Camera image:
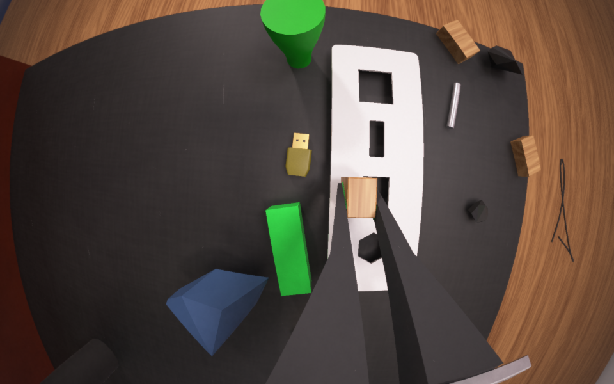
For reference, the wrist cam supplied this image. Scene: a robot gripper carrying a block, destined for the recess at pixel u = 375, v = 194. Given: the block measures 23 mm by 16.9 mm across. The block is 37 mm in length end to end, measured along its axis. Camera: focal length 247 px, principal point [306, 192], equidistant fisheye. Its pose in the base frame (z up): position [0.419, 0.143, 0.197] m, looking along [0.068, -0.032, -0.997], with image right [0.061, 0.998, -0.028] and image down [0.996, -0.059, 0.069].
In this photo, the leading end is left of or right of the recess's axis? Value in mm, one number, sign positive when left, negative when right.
19.5
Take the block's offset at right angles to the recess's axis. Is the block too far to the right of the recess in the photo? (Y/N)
N
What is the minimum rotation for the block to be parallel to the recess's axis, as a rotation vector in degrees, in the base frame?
[0, 0, 0]
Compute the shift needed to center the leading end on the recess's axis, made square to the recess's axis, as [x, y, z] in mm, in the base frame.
[2.8, 19.4, 0.0]
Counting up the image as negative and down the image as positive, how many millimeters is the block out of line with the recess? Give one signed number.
-1.6 mm
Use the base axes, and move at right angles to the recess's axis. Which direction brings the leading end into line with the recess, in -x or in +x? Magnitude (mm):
2.8 mm +x
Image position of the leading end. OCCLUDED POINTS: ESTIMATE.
[352, 193]
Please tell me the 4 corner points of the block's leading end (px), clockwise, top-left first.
[341, 177], [363, 178], [362, 208], [340, 208]
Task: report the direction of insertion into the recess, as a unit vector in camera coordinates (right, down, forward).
[0.03, -0.07, 1.00]
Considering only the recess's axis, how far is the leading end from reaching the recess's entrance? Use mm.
Unclear from this far: probably 0 to 12 mm. A closer look would help.
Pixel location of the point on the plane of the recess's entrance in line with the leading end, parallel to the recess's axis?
[350, 192]
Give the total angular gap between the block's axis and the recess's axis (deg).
0
